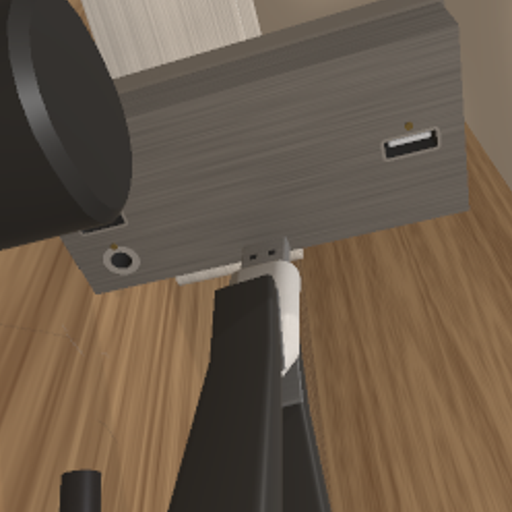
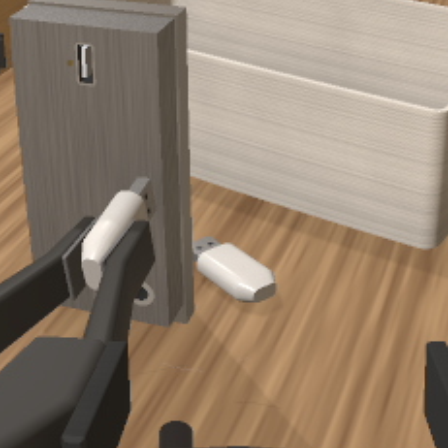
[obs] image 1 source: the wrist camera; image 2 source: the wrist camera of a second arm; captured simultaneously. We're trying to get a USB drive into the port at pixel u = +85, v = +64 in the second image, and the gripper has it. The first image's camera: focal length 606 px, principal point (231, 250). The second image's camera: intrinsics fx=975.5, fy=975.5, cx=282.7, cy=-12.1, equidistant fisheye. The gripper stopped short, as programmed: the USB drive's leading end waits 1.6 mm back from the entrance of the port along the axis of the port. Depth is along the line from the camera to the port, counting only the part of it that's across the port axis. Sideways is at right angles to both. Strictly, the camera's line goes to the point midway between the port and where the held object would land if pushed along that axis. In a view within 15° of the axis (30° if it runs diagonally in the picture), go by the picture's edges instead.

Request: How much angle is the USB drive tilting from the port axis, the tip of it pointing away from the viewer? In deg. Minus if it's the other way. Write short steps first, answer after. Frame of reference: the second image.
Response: Tip at (147, 193)
30 mm back along its center line: (110, 249)
If it were straight, that would be at (109, 241)
The difference has a component of 5.7 px away from the viewer
At about 2.67 px/mm, that's 5.7 / 2.67 = 2.1 mm
Its back end leans asin(2.1 / 30) = 4° that way, so its tip points toward the viewer
=> -4

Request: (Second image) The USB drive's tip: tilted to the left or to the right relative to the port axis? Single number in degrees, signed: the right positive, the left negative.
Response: -4

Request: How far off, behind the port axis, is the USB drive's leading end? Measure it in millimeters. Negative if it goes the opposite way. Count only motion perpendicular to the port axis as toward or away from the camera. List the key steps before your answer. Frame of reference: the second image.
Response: The second image: tip at (147, 193), port at (85, 64)
The first image: tip at (266, 246), port at (410, 144)
Let g be the gap along the axis, d the offset away from the second image's camera, and s the offset to the right in the second image
s ≈ 41.2 mm
In the second image it looks 11.0 mm out along the axis: 0.54 g + 0.83 d - 0.11 s = 11.0
In the first image it looks 8.4 mm out along the axis: 0.55 g - 0.69 d + 0.47 s = 8.4
Solving: g = 2.0 mm, d = 17.4 mm
=> 17.4

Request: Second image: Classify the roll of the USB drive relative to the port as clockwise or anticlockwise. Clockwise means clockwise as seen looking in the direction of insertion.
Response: anticlockwise

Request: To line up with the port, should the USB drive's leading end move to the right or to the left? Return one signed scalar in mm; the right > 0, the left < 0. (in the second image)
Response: -41.2

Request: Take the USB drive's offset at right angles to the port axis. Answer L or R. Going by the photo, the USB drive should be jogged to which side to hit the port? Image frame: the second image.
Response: L
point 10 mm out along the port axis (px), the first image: (421, 167)
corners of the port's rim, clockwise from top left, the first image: (383, 142), (436, 129), (437, 146), (386, 159)
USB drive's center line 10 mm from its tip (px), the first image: (264, 272)
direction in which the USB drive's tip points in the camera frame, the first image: [0.09, -0.66, 0.75]
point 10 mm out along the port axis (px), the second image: (71, 76)
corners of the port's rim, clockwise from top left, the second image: (77, 44), (91, 46), (93, 84), (79, 82)
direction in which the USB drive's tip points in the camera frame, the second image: [0.24, -0.36, 0.90]
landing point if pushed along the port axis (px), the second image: (149, 191)
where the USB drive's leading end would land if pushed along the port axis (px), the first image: (266, 242)

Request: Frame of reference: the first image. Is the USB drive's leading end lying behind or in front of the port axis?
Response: behind

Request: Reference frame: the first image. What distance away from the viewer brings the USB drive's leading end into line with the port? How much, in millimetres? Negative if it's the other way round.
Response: -19.2
